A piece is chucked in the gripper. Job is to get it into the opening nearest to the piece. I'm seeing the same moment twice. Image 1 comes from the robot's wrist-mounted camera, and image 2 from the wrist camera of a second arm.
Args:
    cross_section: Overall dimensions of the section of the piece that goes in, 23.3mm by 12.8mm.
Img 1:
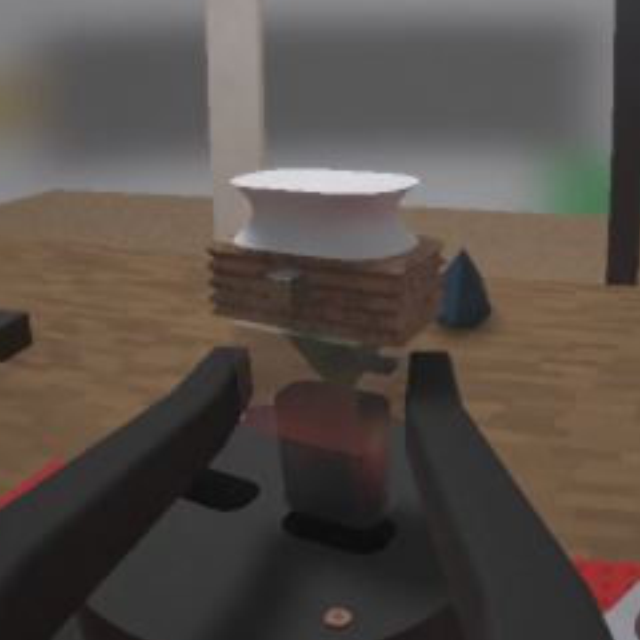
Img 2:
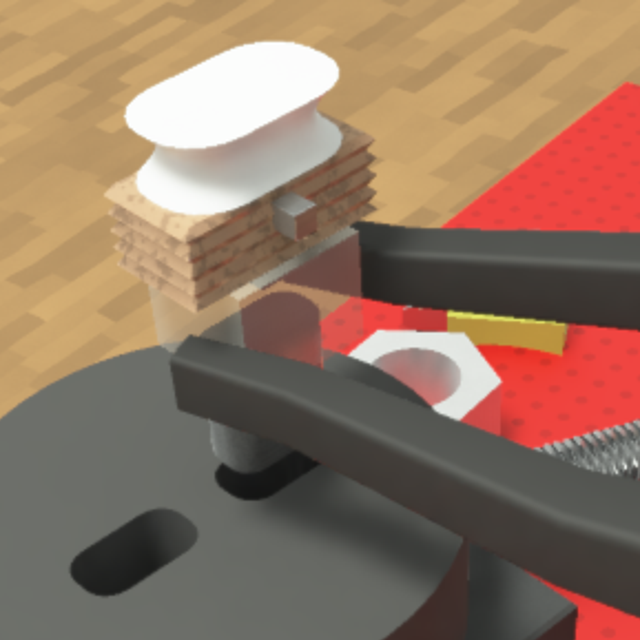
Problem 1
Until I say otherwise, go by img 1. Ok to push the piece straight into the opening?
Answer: Yes. It's lined up and straight, so push it straight in.

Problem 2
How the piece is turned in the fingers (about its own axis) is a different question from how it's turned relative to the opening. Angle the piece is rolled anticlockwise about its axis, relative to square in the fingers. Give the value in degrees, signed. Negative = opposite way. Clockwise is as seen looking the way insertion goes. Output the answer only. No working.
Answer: -22

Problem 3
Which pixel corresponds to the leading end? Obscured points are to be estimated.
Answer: (338, 505)

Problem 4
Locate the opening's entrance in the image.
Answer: (338, 526)

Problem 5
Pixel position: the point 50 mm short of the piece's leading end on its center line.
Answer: (325, 280)

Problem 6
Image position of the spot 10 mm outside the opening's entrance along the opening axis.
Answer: (335, 488)

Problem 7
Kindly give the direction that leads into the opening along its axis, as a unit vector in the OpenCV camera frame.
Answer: [0.00, 0.98, 0.21]

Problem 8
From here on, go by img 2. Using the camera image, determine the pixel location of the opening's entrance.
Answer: (275, 460)

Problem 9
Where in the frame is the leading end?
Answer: (270, 437)

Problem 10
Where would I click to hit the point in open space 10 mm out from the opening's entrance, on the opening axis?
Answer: (270, 419)

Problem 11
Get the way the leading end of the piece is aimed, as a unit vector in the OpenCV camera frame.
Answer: [0.09, 0.66, 0.75]

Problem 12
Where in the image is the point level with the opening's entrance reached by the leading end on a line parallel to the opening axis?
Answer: (273, 458)

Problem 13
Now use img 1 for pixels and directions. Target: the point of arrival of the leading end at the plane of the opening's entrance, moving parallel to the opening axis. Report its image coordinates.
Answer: (339, 525)
